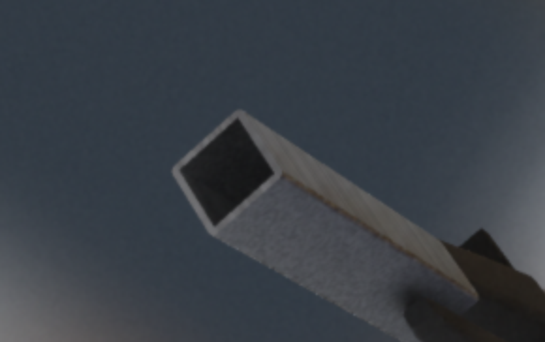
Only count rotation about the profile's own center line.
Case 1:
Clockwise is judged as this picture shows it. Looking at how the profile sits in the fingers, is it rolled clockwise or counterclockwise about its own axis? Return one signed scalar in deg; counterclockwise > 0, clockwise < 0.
0
